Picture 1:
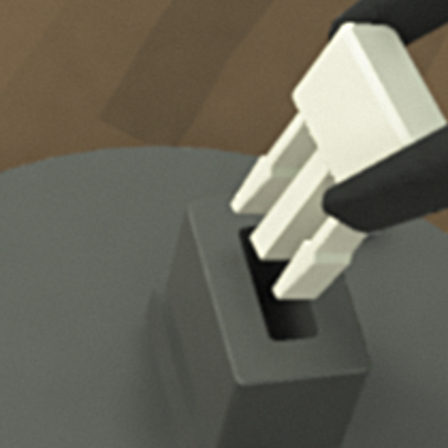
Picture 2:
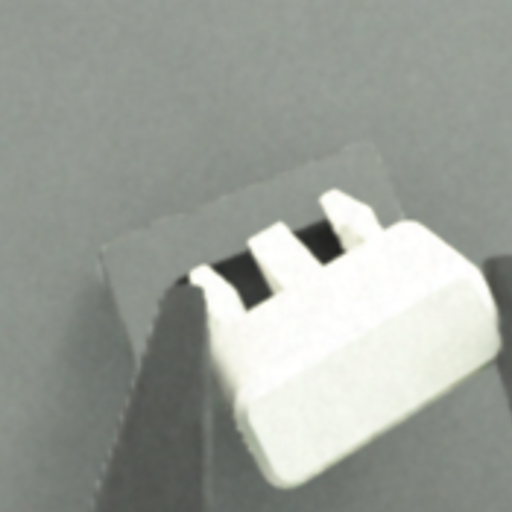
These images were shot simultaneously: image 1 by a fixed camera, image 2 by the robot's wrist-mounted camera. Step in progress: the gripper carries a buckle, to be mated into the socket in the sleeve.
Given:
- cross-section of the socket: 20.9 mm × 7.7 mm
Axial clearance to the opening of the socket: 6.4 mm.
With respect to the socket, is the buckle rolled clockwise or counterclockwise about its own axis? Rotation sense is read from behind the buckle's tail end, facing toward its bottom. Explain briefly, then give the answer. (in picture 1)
Across its bottom, its midline runs from (249, 203) to (297, 299)
Matched to the socket, that would run from (256, 203) to (290, 298)
So it's rolled about 8° counterclockwise
Answer: Counterclockwise
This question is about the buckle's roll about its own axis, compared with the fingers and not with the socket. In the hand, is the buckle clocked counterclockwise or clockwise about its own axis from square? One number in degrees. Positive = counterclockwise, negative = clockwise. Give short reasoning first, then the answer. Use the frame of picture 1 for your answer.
Across its bottom, its midline runs from (249, 203) to (297, 299)
Square in the fingers, that would run from (269, 207) to (276, 295)
So it's rolled about 22° counterclockwise
Answer: 22
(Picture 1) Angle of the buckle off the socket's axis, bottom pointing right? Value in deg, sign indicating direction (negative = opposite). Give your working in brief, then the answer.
Bottom at (273, 250)
30 mm back along its center line: (377, 116)
If it were straight, that would be at (310, 127)
The difference has a component of 60.6 px right
At about 7.23 px/mm, that's 60.6 / 7.23 = 8.4 mm
Its tail end leans asin(8.4 / 30) = 16° that way, so its bottom points left
Answer: -16
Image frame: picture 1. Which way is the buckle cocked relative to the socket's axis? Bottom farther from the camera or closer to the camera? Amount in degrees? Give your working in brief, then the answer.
Bottom at (273, 250)
30 mm back along its center line: (377, 116)
If it were straight, that would be at (310, 127)
The difference has a component of 39.2 px farther from the camera
At about 5.52 px/mm, that's 39.2 / 5.52 = 7.1 mm
Its tail end leans asin(7.1 / 30) = 14° that way, so its bottom points closer to the camera
Answer: Closer, 14 degrees
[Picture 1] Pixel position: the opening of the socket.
(277, 281)
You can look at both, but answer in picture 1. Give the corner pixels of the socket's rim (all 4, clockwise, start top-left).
(236, 227), (285, 222), (320, 337), (270, 342)
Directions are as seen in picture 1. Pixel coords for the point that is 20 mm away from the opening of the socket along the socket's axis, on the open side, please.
(302, 203)
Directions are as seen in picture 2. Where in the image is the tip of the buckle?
(277, 259)
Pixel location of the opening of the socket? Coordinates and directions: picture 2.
(268, 279)
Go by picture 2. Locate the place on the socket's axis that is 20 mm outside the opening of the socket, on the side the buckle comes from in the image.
(273, 272)
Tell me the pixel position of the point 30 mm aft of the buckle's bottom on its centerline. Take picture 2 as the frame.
(354, 350)
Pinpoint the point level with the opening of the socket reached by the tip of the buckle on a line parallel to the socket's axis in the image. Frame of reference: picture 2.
(275, 261)
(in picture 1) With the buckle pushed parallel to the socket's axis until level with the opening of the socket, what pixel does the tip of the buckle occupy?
(265, 274)
